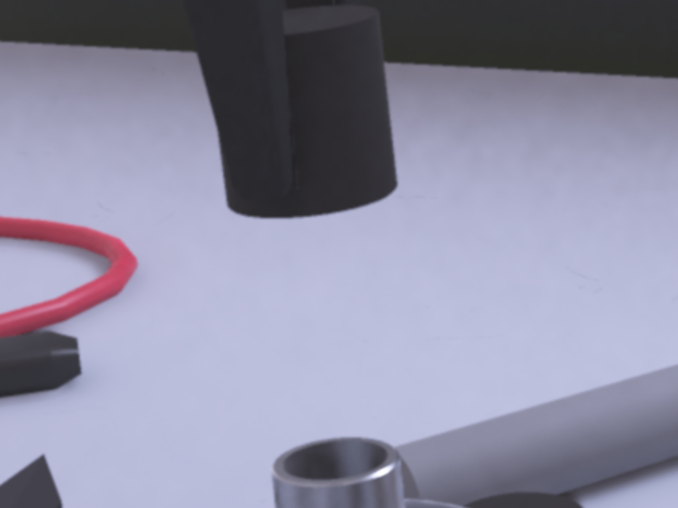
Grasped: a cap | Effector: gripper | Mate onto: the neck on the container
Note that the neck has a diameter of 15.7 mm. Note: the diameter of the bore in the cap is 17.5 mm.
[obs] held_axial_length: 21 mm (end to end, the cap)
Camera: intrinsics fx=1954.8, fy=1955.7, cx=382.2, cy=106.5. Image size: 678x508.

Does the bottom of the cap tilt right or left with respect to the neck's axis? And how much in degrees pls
right, 1 deg
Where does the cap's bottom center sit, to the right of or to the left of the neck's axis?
right
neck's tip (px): (335, 459)
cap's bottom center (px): (312, 196)
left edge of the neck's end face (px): (270, 467)
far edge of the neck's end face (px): (332, 437)
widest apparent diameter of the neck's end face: 129 px
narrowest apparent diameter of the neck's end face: 46 px
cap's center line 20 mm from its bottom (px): (292, 29)
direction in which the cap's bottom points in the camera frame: [0.11, 0.98, 0.19]
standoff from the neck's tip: 32.8 mm
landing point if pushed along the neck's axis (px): (340, 459)
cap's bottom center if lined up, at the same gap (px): (307, 196)
